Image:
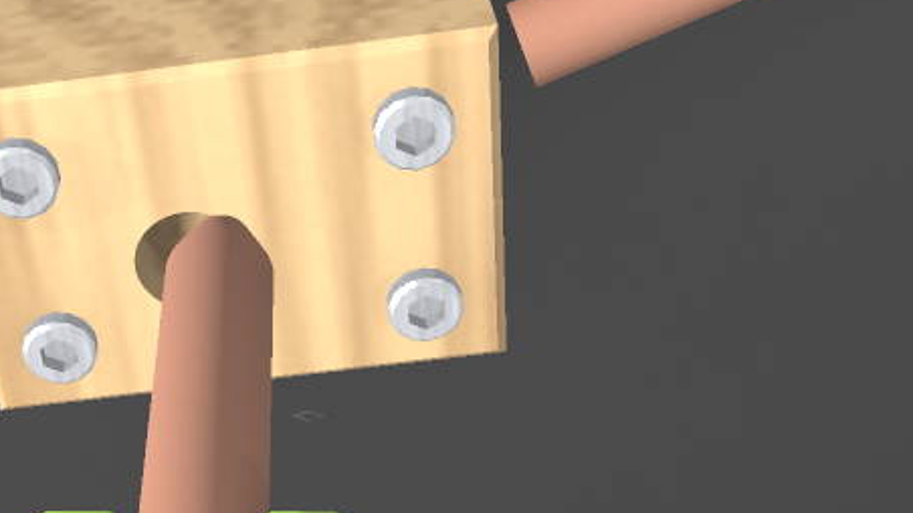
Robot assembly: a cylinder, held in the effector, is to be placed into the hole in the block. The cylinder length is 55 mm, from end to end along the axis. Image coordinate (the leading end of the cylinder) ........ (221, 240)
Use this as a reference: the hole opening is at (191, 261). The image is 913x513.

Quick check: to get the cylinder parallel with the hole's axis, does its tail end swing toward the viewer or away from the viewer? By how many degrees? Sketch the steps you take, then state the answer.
Tip at (221, 240)
20 mm back along its center line: (208, 450)
If it were straight, that would be at (226, 445)
The difference has a component of 5.3 px away from the viewer
At about 15.4 px/mm, that's 5.3 / 15.4 = 0.3 mm
Its tail end leans asin(0.3 / 20) = 1° that way, so its tip points toward the viewer
Answer: 1° toward
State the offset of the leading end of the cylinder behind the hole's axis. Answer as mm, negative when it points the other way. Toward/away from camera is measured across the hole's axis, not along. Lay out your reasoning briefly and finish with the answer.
Tip at (221, 240), hole at (191, 261)
Gap along the axis ≈ 7.1 mm
Pushed straight in, it lands at (220, 181)
Its miss has a component of 80.0 px toward the viewer
Scale that way ≈ 13.54 px/mm
Offset = 80.0 / 13.54 = 5.9 mm
Answer: -5.9
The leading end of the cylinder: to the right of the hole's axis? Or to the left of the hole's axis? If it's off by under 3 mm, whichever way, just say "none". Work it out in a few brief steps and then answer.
Tip at (221, 240), hole at (191, 261)
Gap along the axis ≈ 7.1 mm
Pushed straight in, it lands at (220, 181)
Its miss has a component of 29.9 px to the right
Scale that way ≈ 15.47 px/mm
Offset = 29.9 / 15.47 = 1.9 mm
Answer: none
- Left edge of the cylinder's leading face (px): (192, 239)
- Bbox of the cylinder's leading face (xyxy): [192, 214, 250, 264]
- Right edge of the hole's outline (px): (248, 261)
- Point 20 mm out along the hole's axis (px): (190, 450)
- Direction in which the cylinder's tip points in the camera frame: [0.03, -0.66, 0.75]
